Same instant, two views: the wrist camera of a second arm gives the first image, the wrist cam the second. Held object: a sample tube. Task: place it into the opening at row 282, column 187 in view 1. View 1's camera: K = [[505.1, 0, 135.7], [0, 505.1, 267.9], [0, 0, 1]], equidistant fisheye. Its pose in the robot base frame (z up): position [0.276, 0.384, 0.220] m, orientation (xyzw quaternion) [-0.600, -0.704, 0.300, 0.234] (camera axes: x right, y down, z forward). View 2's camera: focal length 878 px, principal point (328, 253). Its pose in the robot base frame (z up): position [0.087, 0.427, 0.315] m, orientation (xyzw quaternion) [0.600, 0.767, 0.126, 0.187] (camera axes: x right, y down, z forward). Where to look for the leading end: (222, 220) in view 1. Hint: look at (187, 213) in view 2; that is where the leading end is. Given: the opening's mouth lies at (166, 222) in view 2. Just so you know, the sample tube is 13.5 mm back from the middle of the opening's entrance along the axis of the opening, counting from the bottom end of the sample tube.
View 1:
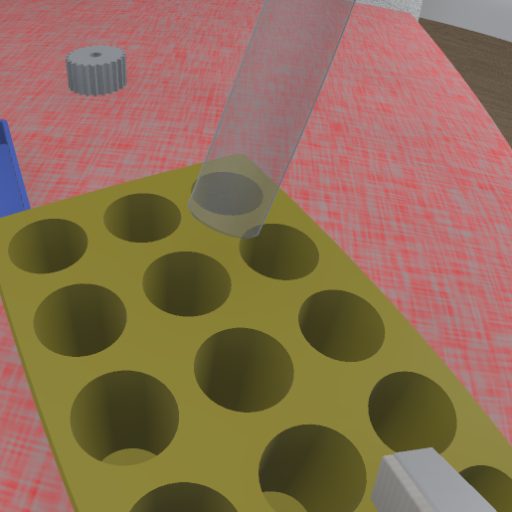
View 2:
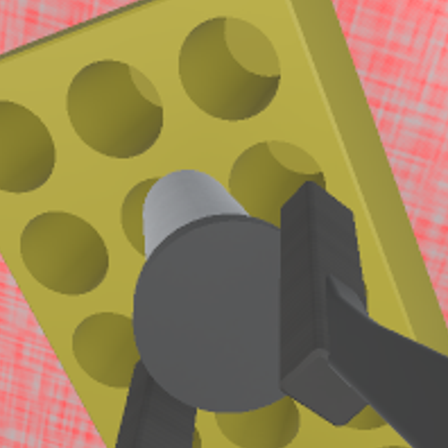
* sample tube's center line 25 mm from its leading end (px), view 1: (258, 132)
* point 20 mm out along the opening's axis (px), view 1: (190, 224)
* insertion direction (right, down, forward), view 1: [0.03, 0.70, 0.71]
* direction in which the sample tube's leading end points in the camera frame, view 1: [-0.30, 0.83, 0.47]
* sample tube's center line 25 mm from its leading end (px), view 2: (194, 229)
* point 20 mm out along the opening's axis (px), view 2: (140, 256)
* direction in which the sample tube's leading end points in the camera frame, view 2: [-0.21, -0.18, 0.96]
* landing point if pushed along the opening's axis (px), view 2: (203, 192)
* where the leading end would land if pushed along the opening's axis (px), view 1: (218, 257)
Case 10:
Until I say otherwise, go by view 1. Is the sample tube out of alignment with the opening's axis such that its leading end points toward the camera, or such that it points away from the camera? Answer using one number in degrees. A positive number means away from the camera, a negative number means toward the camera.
-19
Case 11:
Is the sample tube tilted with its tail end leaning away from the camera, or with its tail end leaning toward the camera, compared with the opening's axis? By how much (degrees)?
19 deg away
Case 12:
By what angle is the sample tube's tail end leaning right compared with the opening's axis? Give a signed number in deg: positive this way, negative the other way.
16
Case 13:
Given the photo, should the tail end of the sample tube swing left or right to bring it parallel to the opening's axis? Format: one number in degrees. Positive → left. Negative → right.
16
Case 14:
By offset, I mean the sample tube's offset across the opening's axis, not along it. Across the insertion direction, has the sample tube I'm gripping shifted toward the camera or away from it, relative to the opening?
It has shifted away from the camera.
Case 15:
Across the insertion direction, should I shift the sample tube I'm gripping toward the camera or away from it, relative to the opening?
I should shift it toward the camera.
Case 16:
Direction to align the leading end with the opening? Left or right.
left
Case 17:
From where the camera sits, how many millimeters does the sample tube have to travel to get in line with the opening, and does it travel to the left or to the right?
7.9 mm, to the left
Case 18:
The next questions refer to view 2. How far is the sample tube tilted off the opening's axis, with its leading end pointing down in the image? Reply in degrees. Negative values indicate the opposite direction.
14
